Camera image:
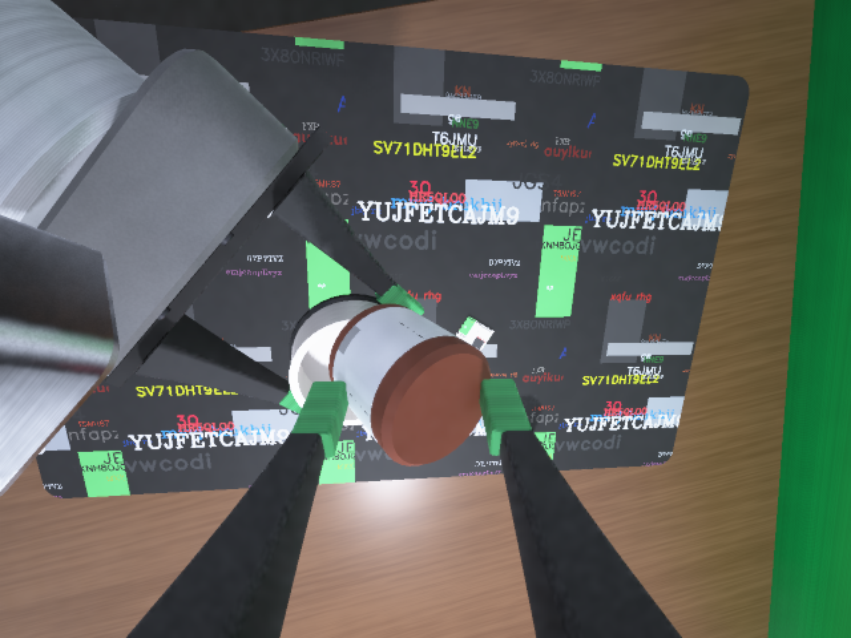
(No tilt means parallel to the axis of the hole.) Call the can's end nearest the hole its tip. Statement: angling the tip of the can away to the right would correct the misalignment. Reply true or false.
true
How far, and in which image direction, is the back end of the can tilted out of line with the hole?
20.7° to the right
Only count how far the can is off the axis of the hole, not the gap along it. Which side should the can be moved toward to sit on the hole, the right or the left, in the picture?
left
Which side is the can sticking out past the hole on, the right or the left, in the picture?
right
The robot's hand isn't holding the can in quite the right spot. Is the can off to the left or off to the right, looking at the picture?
It's off to the right.
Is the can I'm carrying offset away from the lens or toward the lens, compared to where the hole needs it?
It's offset toward the lens.
